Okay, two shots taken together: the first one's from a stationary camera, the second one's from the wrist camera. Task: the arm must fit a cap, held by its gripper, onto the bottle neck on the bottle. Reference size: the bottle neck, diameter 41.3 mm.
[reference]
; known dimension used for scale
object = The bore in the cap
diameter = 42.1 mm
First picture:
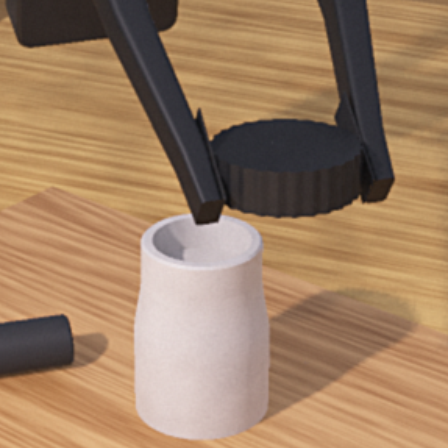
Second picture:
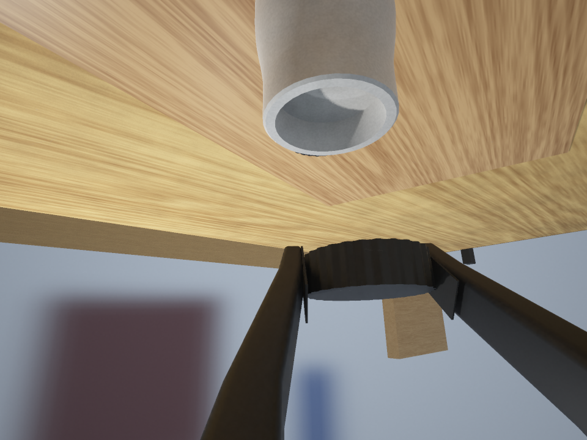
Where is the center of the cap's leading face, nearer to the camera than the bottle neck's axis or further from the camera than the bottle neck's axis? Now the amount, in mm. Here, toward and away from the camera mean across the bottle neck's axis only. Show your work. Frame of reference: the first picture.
The first picture: leading end at [285, 188], bottle neck at [201, 239]
The second picture: leading end at [363, 255], bottle neck at [329, 124]
Let g be the gap along the axis, d the offset away from the first picture's camera, and s the offset to the right in the first picture
s ≈ 27.0 mm
In the first picture it looks 15.9 mm out along the axis: 0.89 g + 0.46 d - 0.01 s = 15.9
In the second picture it looks 50.9 mm out along the axis: 0.84 g - 0.49 d + 0.24 s = 50.9
Solving: g = 34.5 mm, d = -31.6 mm
Final answer: 31.6 mm nearer

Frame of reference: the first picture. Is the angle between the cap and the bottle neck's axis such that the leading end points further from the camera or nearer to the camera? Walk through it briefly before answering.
If it were straight, the cap would be seen about 64° from end-on
It's seen about 68° from end-on
Its tail end leans 68 - 64 = 4° further from the camera, so its leading end points nearer to the camera
Final answer: nearer
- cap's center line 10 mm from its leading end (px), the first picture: [285, 158]
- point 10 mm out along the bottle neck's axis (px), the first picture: [201, 212]
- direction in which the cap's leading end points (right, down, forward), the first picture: [0.00, 0.92, 0.40]
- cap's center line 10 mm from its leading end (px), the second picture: [366, 281]
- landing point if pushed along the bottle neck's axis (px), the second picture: [356, 175]
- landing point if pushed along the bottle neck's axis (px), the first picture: [282, 285]

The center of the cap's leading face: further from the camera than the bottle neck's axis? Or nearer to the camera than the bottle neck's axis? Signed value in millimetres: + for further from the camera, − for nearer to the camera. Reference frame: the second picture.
40.7

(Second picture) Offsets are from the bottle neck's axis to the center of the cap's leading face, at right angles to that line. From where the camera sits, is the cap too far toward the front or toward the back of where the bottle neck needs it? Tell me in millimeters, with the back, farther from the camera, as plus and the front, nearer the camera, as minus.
+40.7 mm
